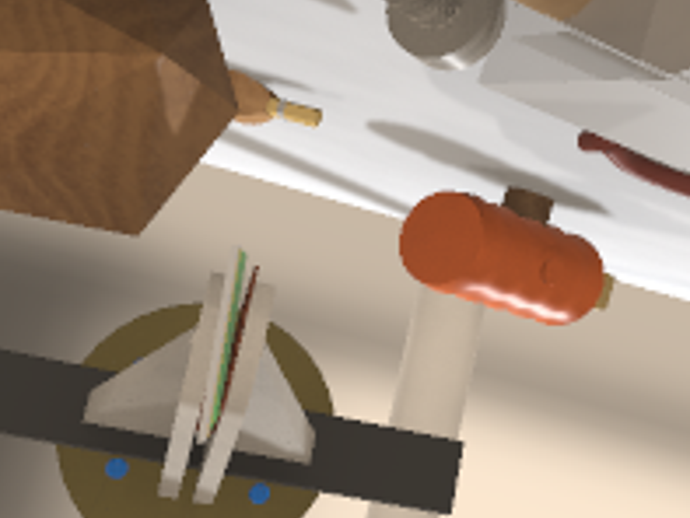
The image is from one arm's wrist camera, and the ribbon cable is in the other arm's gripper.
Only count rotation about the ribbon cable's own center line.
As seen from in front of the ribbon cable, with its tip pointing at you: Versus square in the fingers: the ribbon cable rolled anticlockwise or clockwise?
anticlockwise
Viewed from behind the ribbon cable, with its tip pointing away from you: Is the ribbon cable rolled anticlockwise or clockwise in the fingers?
clockwise
